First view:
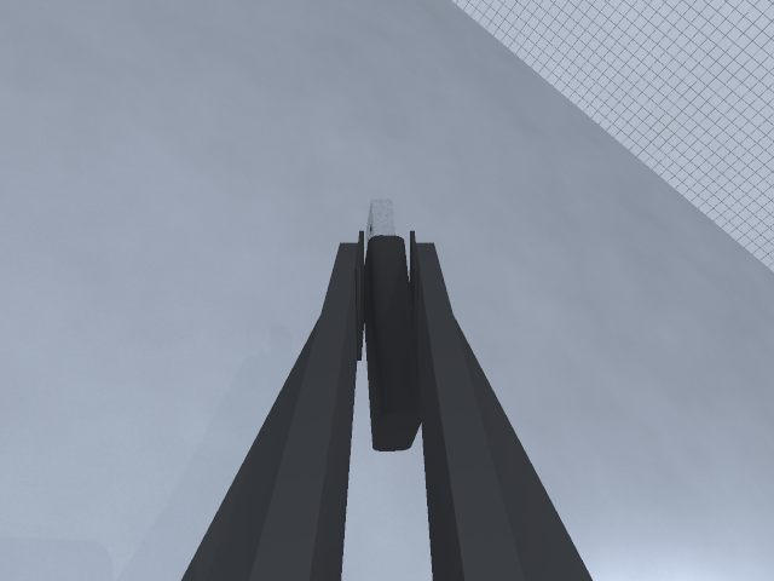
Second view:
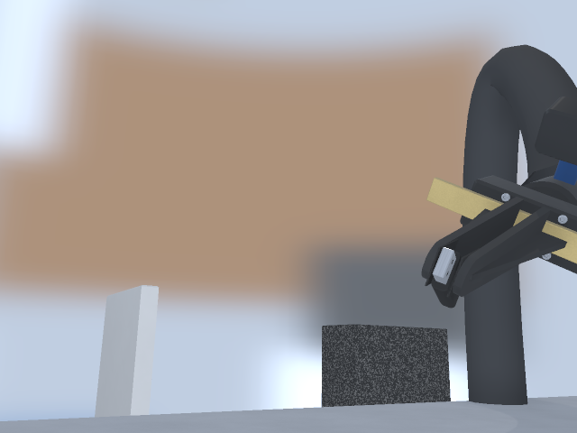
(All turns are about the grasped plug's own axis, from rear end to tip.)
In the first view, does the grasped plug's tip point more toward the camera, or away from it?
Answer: away
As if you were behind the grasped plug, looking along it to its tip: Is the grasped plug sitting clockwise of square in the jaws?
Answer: yes
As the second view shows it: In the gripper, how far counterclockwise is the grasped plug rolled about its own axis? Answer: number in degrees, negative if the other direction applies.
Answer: +7
